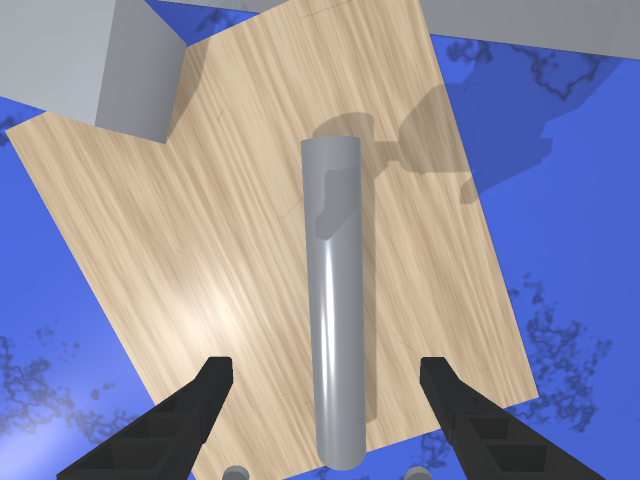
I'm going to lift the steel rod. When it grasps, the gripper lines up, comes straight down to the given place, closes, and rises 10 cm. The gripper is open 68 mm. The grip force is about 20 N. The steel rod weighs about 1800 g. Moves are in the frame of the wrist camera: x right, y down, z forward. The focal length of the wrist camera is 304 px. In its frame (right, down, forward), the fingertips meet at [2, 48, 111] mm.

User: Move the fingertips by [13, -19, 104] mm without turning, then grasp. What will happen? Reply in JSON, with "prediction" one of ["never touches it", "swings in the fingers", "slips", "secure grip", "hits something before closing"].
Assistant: {"prediction": "swings in the fingers"}
